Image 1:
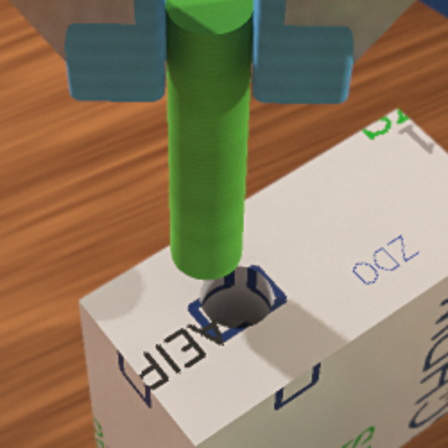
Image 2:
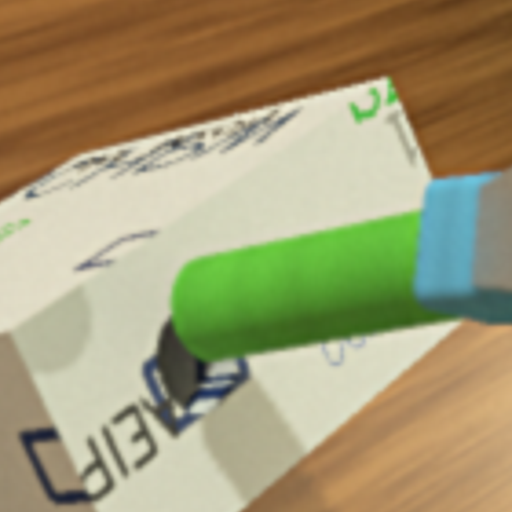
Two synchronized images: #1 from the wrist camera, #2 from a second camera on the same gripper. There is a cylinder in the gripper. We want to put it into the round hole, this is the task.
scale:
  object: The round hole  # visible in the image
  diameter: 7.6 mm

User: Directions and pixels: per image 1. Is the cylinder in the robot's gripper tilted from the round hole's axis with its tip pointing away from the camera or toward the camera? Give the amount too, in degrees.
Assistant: toward, 1°
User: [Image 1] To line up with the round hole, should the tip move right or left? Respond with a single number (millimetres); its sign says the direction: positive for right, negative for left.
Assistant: +3.2
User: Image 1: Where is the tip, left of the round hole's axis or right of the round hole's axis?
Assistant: left
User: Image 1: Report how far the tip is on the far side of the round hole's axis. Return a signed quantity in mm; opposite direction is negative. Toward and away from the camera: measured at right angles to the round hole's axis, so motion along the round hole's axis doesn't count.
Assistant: +2.5
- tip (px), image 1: (206, 250)
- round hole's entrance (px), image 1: (236, 296)
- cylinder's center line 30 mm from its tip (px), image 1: (209, 43)
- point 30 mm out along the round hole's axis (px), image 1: (244, 106)
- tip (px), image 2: (210, 308)
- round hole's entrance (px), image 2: (196, 359)
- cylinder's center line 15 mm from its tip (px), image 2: (372, 277)
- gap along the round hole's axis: 4.6 mm
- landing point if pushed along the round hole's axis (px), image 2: (165, 316)
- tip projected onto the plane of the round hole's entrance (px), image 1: (206, 275)
